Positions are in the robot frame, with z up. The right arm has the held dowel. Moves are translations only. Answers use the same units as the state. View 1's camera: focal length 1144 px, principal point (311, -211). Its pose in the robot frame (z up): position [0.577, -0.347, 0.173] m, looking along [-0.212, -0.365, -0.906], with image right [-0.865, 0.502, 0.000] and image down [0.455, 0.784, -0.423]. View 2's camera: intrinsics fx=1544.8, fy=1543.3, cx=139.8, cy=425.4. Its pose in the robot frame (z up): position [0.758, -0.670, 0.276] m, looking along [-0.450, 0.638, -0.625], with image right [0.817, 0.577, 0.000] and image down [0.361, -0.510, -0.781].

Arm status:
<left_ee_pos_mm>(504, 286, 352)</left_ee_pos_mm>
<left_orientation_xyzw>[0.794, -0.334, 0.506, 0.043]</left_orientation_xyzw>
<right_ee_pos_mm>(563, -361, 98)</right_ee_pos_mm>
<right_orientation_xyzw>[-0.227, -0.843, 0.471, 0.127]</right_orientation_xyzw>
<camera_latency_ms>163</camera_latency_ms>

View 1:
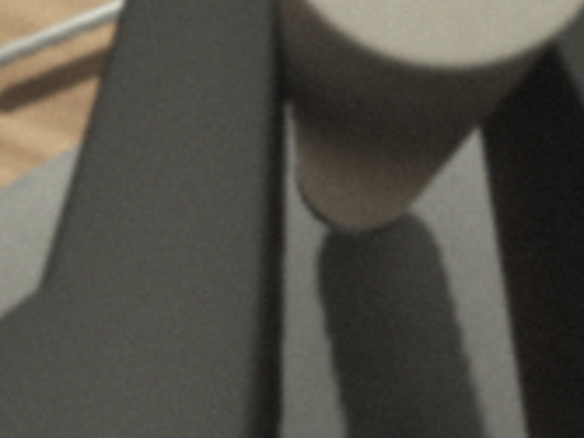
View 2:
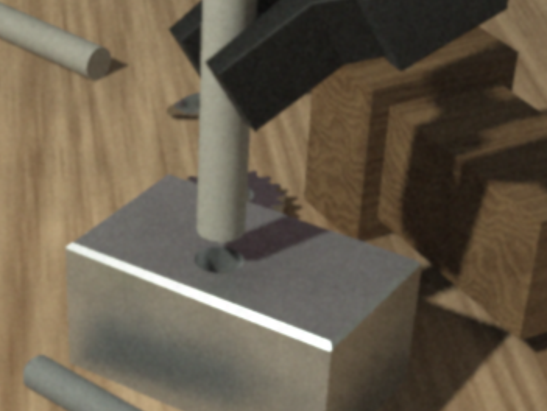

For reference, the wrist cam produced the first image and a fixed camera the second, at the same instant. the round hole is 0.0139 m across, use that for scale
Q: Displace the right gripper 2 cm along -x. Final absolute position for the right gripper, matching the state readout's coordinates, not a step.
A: (543, -361, 98)

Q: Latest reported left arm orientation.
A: [0.794, -0.334, 0.506, 0.043]

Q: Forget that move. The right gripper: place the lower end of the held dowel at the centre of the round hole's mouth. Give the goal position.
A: (563, -361, 88)
